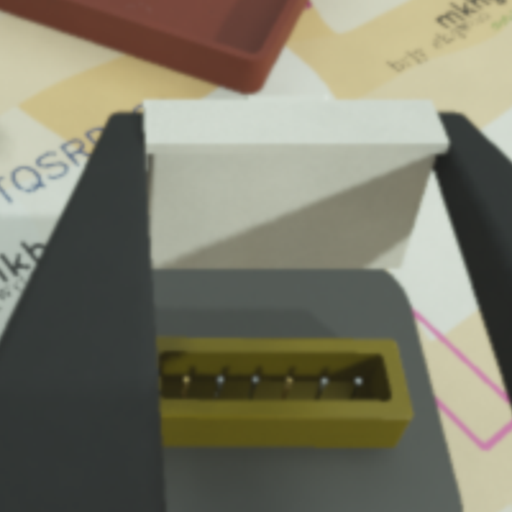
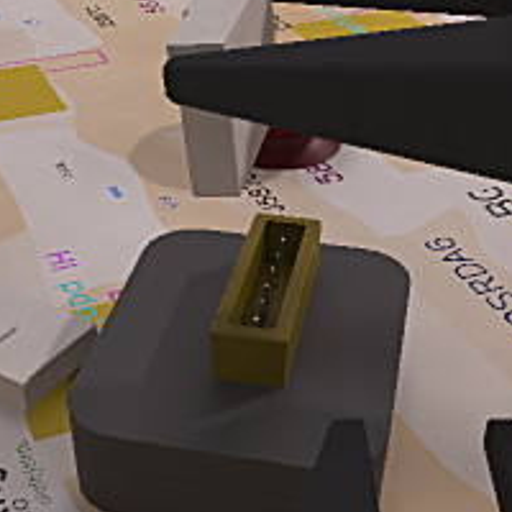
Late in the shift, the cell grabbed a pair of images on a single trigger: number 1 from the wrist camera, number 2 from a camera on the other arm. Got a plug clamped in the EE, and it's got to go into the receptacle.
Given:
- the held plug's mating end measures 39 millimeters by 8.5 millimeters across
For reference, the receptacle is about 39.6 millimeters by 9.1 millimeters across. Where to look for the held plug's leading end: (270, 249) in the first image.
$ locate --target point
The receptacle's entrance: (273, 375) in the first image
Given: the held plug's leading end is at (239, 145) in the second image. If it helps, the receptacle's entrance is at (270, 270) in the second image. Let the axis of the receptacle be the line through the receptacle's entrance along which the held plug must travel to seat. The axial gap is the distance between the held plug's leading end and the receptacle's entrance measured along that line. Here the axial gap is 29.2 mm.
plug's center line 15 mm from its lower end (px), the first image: (282, 180)
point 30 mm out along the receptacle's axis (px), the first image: (302, 279)
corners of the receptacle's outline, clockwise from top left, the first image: (158, 351), (382, 352), (393, 401), (160, 399)
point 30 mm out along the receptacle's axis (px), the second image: (275, 134)
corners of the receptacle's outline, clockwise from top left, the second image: (266, 219), (306, 224), (274, 330), (228, 323)
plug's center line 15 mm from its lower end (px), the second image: (230, 64)
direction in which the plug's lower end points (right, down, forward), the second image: [0.10, 0.75, 0.66]
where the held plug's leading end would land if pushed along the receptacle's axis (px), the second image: (237, 277)
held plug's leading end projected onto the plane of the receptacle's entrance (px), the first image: (247, 344)

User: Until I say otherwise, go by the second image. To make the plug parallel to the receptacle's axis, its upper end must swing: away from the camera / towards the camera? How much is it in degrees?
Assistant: 0.4° towards

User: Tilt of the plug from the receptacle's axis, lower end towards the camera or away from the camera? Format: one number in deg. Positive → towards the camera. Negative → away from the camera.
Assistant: +0.4

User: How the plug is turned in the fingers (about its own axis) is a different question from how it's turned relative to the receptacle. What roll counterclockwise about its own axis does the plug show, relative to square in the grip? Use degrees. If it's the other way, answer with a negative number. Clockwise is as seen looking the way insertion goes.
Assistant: 0.0

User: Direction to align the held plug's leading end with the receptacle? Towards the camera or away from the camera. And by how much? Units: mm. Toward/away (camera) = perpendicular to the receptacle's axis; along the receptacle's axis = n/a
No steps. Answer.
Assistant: 2.8 mm away

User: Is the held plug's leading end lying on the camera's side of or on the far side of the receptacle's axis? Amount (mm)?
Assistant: 2.8 mm to the camera's side

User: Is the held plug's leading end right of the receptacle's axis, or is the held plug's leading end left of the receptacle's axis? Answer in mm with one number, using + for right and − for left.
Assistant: -6.6

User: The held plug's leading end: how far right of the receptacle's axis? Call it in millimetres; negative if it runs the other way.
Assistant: -6.6
